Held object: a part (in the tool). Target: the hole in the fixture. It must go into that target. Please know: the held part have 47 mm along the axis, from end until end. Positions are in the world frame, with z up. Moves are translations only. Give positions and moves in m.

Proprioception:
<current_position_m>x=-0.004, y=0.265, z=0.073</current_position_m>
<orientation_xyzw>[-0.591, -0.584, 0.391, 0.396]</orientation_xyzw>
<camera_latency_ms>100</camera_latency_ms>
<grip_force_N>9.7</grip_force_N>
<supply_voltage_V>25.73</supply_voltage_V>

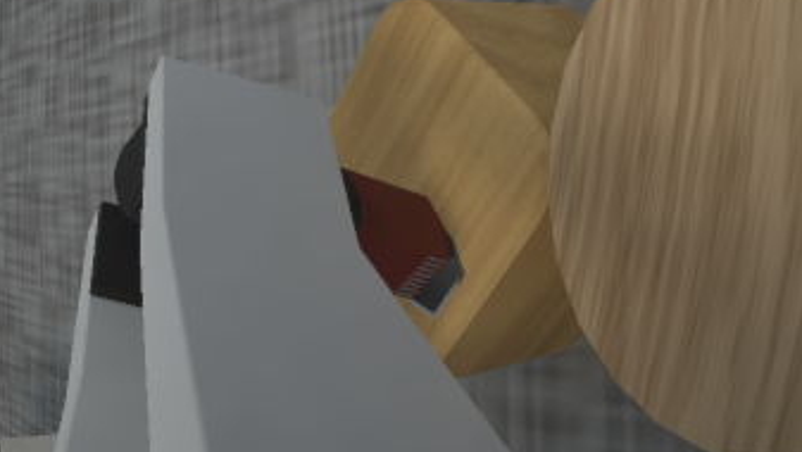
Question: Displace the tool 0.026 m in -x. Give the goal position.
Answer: x=-0.030, y=0.265, z=0.073
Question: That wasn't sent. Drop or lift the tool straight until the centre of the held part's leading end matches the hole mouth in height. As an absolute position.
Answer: x=-0.004, y=0.265, z=0.069
